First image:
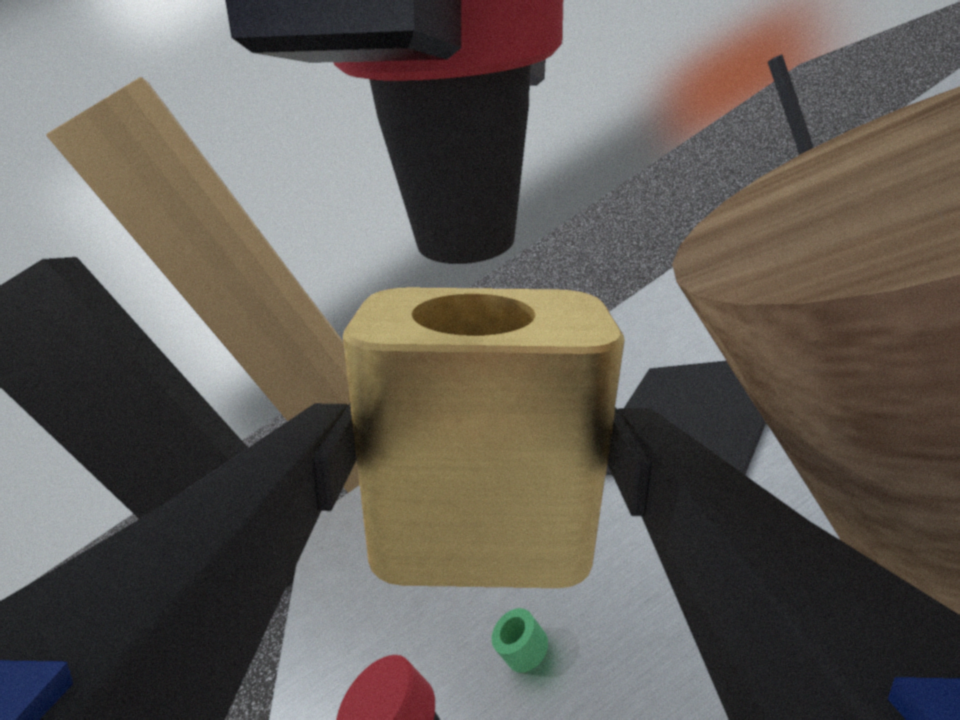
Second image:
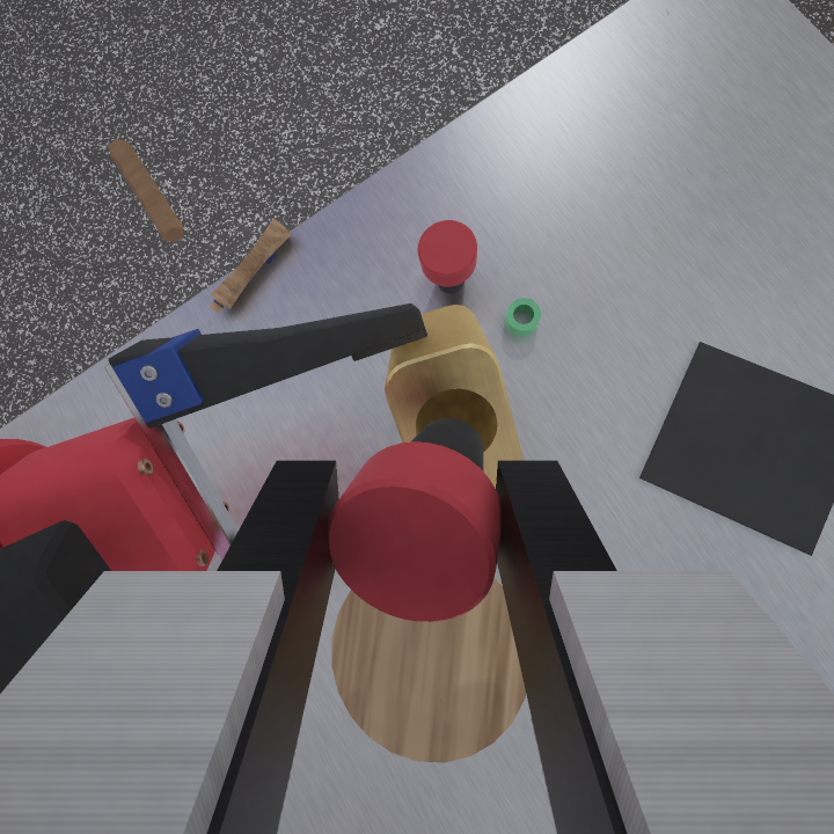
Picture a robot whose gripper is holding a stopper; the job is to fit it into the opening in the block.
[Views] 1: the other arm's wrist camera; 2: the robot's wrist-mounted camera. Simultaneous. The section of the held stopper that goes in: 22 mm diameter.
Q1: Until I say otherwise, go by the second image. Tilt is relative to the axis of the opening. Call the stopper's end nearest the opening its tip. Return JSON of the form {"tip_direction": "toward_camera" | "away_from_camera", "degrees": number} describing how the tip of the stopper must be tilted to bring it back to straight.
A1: {"tip_direction": "toward_camera", "degrees": 3}
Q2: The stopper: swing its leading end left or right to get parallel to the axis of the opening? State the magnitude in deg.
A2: left, 14 degrees
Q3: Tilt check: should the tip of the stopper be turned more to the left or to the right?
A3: left
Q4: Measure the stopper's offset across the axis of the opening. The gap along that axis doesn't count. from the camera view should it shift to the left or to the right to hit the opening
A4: to the right
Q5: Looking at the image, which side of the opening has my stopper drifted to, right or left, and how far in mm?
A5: Left, 2.4 mm
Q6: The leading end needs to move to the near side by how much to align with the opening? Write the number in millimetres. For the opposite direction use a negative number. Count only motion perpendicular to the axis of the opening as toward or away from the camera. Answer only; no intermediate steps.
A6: -1.0
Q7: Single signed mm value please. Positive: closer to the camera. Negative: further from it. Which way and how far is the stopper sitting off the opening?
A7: 1.0
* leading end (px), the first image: [465, 240]
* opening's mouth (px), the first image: [473, 312]
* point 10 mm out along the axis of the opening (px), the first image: [473, 258]
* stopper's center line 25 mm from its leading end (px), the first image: [450, 74]
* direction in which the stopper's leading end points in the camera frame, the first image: [0.07, 0.78, 0.62]
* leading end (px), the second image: [450, 448]
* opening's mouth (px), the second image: [456, 427]
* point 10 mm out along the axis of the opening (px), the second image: [459, 443]
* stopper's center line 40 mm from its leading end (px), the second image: [409, 549]
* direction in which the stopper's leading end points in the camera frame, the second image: [0.24, -0.39, 0.89]
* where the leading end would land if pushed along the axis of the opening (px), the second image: [447, 425]
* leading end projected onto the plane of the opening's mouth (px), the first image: [465, 316]
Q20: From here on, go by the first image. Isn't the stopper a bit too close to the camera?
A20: Yes
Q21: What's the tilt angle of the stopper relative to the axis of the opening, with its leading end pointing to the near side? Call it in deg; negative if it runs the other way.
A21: -13
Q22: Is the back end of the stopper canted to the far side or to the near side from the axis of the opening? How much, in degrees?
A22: near side, 13 degrees
